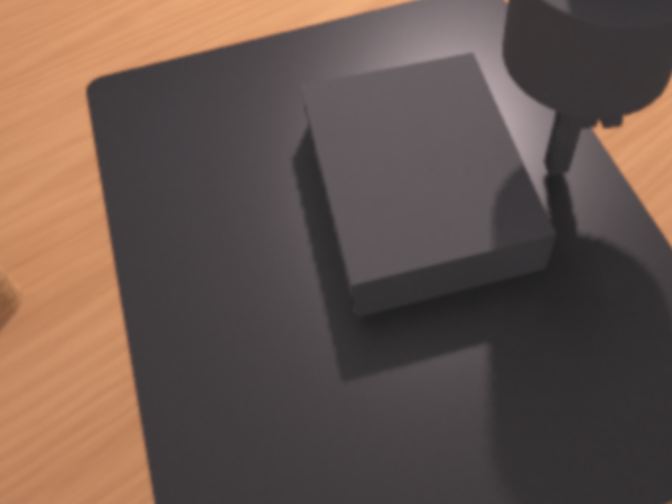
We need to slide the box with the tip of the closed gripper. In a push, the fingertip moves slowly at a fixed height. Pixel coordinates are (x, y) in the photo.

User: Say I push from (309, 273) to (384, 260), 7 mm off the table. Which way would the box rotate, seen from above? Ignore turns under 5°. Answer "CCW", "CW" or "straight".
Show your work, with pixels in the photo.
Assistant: In the photo, it goes mostly right.
The center of mass is at (419, 174). Projected to the push's height, it's at (419, 185).
The push's line passes below the center of mass.
Pushing right, below the center of mass, turns it counterclockwise.
Answer: CCW
